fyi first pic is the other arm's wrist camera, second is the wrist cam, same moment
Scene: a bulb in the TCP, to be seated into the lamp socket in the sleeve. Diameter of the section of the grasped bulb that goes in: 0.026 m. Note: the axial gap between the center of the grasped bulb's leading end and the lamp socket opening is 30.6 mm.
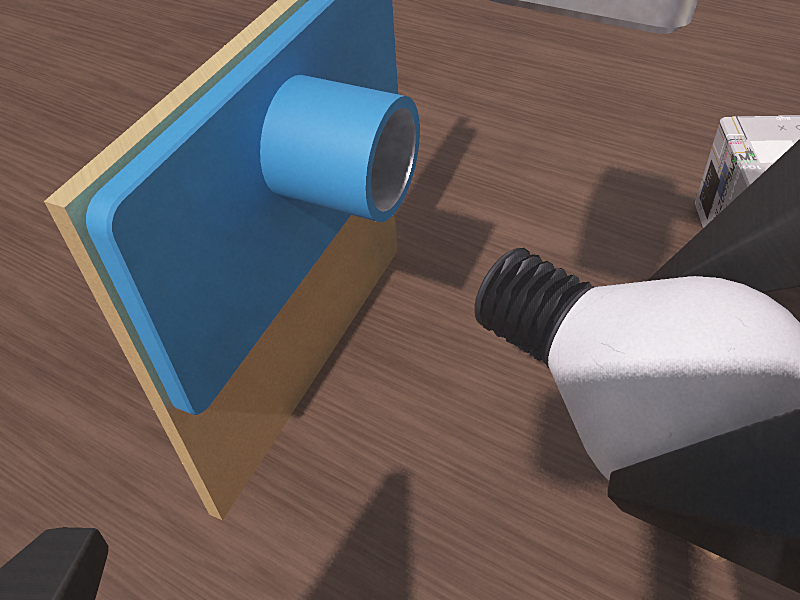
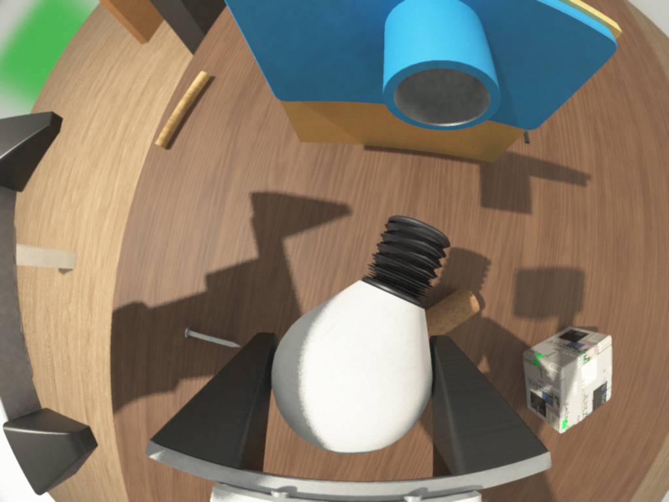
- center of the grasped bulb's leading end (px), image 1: (500, 286)

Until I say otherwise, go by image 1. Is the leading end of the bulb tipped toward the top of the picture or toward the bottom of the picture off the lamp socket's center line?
up
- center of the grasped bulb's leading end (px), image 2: (419, 230)
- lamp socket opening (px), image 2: (442, 100)
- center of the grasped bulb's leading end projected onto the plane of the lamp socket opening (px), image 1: (403, 258)

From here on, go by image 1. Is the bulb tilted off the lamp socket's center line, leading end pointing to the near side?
no

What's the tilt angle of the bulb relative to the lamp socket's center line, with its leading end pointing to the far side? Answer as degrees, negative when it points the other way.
15
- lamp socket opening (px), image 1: (394, 160)
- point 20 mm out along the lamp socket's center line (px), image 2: (445, 164)
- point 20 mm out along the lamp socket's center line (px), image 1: (465, 177)

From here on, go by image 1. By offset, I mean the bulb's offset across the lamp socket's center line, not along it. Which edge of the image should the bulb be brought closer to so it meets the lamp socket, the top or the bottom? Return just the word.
top

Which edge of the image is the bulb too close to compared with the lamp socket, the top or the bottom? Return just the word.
bottom
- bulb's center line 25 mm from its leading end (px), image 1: (573, 327)
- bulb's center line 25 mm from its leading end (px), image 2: (393, 292)
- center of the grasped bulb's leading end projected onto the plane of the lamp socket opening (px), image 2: (422, 155)

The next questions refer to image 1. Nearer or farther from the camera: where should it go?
nearer

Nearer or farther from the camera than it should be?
farther
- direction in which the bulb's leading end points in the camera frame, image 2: [0.42, -0.91, 0.06]
